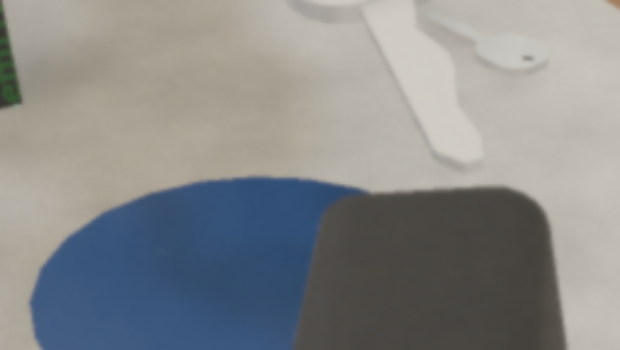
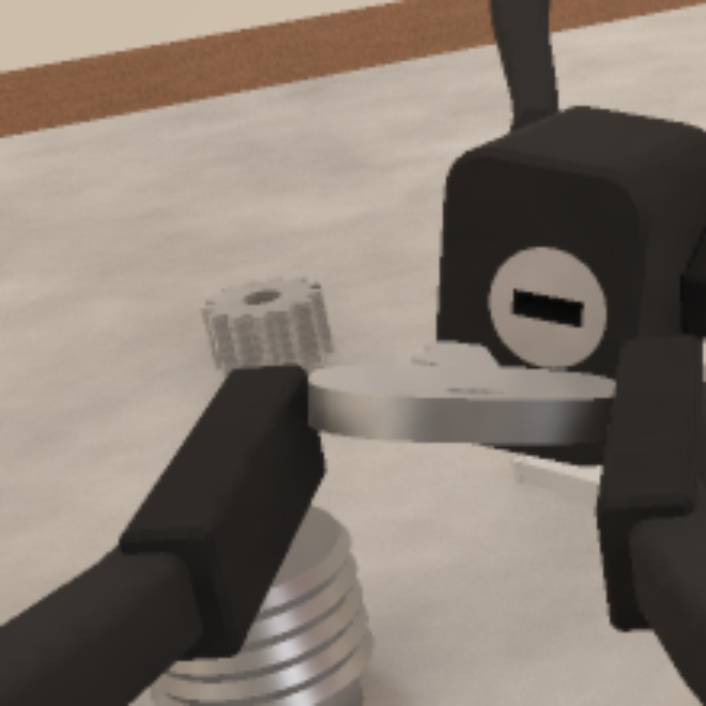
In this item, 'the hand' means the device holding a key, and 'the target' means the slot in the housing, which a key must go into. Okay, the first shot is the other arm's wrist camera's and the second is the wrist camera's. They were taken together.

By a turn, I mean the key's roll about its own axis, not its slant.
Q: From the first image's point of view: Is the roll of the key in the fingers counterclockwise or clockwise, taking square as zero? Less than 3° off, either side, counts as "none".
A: Counterclockwise
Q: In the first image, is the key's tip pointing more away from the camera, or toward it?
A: Toward
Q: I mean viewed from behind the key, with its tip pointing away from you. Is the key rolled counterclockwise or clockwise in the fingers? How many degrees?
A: Clockwise, 7.2°
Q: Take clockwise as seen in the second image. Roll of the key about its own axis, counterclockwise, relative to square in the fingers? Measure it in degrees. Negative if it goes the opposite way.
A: -7.2
